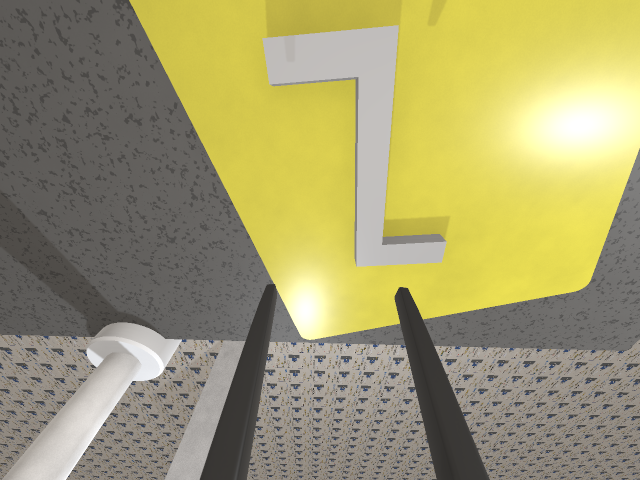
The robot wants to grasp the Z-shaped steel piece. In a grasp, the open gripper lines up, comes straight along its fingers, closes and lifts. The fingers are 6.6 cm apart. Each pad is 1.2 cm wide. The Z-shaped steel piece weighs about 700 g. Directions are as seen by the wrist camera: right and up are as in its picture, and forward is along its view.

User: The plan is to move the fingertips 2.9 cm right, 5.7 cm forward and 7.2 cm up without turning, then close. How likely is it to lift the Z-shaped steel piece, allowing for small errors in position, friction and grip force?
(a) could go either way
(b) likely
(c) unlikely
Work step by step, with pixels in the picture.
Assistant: Open fingertips: (326, 183) and (409, 185)
Their height above the table: 0.7 cm
Way in: clear.
The fingers overlap it by 0.9 cm from their tips.
Width at the pads: 2.2 cm
Once gripped, the pads press on it about 5° from head-on.
Weight: about 700 g
Center of mass: (370, 173)
The pads can hold that.
Answer: b

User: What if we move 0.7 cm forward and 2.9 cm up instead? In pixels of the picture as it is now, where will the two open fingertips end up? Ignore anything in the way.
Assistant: (278, 236) and (392, 239)

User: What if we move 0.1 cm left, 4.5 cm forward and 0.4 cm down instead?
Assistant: (286, 281) and (374, 283)
